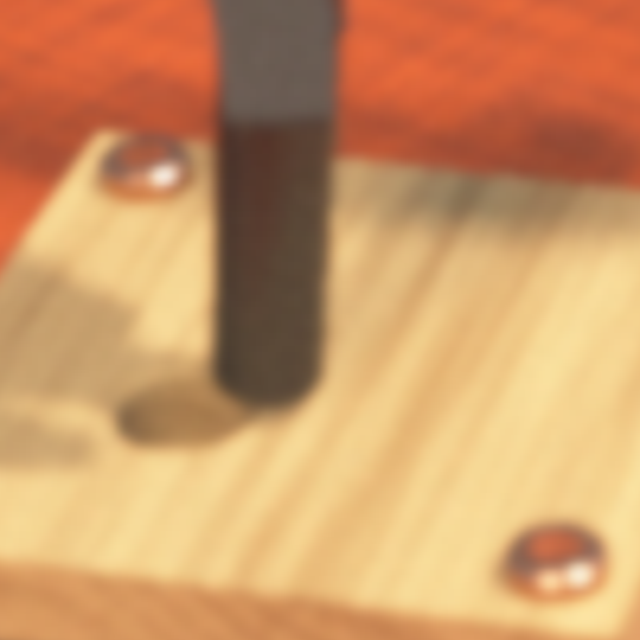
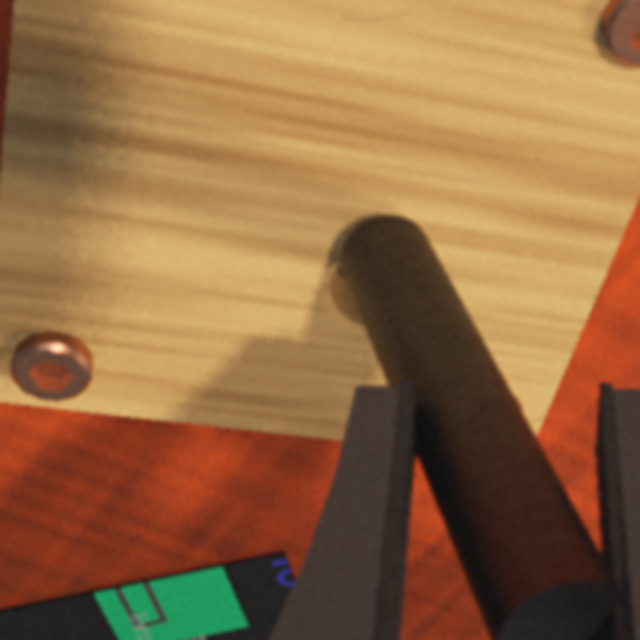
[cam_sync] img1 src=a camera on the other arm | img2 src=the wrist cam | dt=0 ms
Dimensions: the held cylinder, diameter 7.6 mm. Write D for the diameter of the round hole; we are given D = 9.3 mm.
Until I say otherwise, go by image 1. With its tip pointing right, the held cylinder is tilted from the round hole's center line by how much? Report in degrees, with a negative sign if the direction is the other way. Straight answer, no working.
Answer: -7

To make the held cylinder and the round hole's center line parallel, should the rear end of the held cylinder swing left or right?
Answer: Left
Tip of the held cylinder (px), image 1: [267, 369]
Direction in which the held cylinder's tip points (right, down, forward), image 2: [-0.27, -0.49, 0.83]
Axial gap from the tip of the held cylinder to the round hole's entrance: 2 mm
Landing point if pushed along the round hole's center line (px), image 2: [383, 239]

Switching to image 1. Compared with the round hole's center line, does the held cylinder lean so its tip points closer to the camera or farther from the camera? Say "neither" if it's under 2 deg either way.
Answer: Farther

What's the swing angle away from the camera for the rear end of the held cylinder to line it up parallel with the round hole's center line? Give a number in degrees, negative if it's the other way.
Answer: +9
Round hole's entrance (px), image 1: [182, 404]
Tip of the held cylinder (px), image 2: [385, 256]
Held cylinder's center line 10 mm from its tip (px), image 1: [271, 247]
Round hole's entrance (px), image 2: [385, 293]
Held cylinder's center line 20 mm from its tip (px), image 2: [448, 388]
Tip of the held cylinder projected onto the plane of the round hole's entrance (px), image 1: [271, 401]
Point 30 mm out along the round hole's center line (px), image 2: [419, 564]

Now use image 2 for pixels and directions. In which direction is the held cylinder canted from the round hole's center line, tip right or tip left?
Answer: Left

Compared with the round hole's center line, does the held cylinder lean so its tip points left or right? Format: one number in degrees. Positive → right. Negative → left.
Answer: -9
